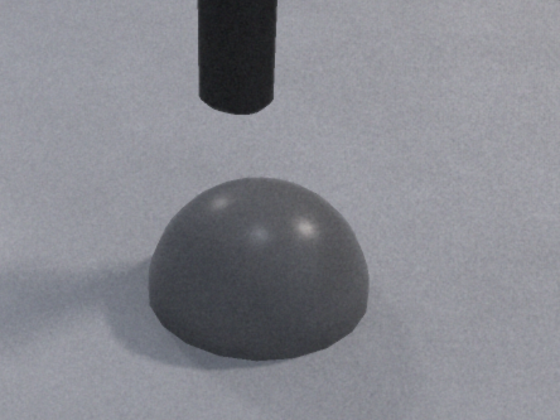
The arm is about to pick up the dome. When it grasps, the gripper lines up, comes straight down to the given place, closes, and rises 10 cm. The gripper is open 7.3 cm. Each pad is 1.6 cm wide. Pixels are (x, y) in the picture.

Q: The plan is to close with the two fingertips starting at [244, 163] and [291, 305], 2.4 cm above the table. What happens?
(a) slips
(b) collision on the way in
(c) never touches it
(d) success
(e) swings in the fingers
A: a
